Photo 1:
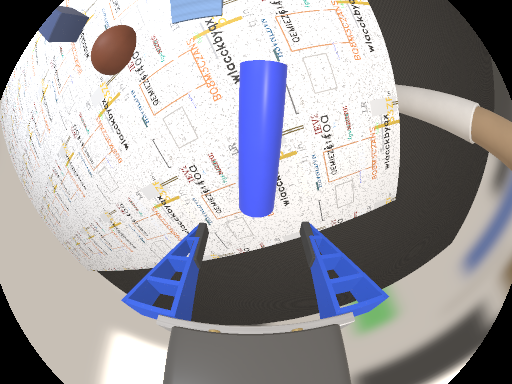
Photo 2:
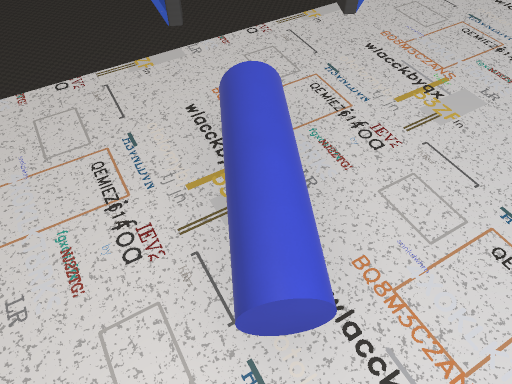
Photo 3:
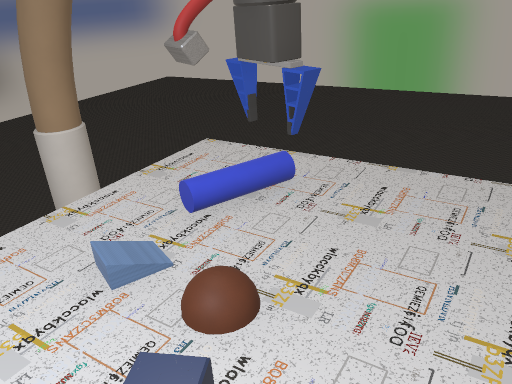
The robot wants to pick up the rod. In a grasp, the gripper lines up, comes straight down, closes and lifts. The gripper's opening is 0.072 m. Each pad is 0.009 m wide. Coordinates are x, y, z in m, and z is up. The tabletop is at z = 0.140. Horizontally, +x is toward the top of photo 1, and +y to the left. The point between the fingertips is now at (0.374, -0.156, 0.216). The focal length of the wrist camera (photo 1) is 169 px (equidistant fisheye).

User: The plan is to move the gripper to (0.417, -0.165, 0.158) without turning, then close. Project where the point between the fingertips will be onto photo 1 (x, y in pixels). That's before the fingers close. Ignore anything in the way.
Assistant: (263, 148)

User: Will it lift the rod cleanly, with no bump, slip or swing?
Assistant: Yes.

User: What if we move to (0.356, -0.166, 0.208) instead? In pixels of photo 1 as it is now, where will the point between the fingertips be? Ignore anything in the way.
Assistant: (266, 235)

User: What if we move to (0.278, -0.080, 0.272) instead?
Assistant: (184, 322)
